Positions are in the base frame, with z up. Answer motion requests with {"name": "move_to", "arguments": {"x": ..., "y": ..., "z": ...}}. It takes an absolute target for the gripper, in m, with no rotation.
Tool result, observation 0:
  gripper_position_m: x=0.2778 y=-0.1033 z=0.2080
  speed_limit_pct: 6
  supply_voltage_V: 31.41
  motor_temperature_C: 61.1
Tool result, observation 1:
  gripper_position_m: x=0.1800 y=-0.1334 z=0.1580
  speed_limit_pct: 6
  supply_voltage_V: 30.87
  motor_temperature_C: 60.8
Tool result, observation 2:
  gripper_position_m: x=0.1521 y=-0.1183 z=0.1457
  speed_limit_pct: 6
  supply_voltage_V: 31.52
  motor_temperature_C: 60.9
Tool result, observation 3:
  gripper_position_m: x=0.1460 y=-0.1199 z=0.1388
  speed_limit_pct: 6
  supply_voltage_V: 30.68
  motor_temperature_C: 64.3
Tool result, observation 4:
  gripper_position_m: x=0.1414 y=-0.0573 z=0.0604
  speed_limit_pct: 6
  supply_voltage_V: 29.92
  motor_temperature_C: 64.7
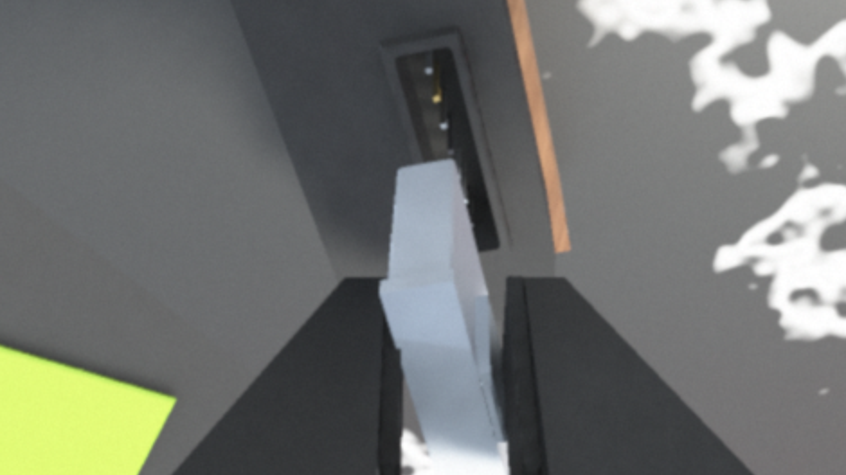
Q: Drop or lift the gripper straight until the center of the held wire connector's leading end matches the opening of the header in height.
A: {"name": "move_to", "arguments": {"x": 0.1414, "y": -0.0573, "z": 0.0466}}
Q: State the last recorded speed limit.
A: 6%
